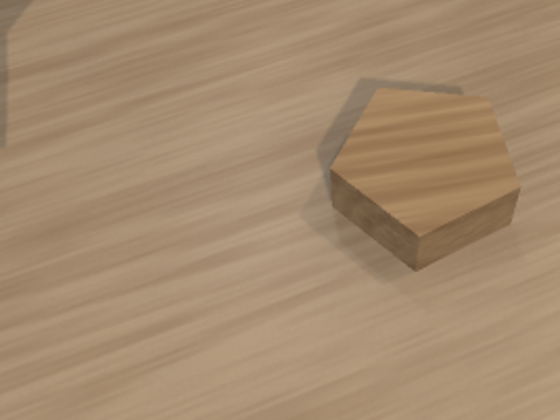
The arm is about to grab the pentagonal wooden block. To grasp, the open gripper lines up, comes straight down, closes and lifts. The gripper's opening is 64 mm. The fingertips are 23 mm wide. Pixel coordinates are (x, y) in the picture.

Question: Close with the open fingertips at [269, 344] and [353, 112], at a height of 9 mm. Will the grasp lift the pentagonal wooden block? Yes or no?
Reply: No
